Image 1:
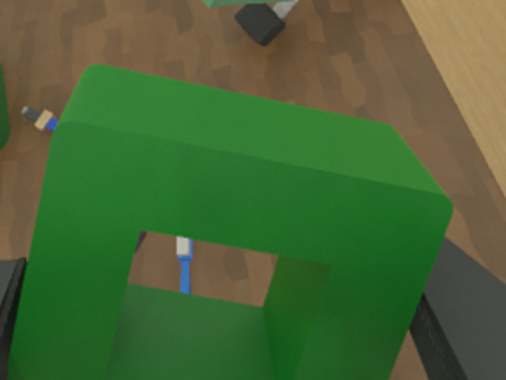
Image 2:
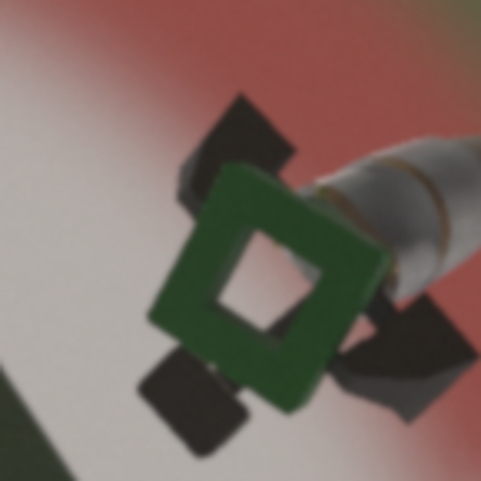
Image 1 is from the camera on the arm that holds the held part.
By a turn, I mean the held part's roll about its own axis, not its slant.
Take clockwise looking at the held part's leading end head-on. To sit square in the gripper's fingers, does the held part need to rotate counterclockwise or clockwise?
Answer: Clockwise
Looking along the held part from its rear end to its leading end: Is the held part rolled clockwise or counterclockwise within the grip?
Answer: Clockwise
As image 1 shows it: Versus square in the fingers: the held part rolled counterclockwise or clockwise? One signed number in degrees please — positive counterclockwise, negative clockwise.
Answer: -16.0
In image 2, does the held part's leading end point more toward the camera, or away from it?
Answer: Toward
